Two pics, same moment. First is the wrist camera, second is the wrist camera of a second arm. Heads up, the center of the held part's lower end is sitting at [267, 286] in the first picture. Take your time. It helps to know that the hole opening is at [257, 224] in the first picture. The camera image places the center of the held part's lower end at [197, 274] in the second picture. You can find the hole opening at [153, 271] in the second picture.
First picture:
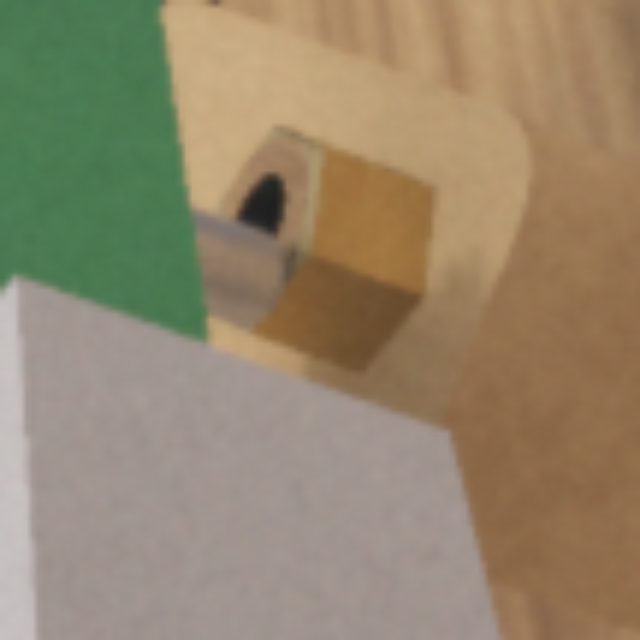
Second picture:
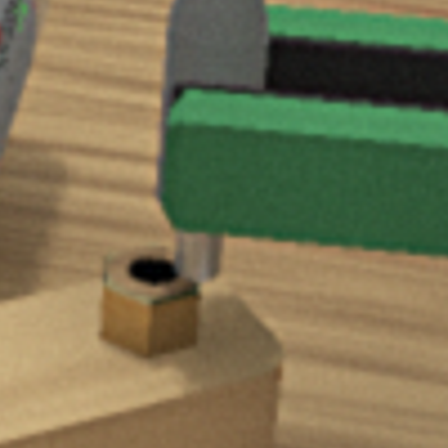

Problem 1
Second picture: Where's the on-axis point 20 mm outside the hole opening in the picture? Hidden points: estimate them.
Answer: [163, 126]
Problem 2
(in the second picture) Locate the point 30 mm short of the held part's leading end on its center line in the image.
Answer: [215, 52]
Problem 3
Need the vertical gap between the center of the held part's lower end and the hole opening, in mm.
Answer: 0.2 mm
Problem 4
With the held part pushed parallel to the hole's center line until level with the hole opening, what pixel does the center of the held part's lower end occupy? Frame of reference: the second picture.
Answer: [197, 275]
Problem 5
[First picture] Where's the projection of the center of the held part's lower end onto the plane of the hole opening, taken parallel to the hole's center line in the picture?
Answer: [270, 286]
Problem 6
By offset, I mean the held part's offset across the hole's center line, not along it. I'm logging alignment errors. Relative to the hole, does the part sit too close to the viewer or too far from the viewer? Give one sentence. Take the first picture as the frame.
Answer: It sits too close to the viewer.
